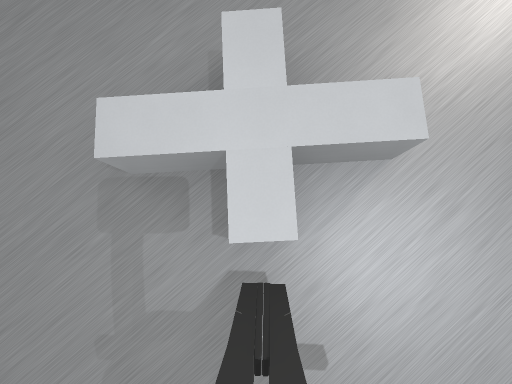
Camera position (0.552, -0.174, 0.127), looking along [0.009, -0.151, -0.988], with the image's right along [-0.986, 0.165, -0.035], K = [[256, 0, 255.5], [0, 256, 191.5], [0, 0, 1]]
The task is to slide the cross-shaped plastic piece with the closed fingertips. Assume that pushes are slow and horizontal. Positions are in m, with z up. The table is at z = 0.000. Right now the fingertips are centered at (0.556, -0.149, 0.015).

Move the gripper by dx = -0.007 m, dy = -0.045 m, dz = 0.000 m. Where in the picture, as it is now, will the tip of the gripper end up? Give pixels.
(262, 183)

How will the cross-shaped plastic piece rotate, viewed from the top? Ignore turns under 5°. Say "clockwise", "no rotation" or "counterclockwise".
no rotation
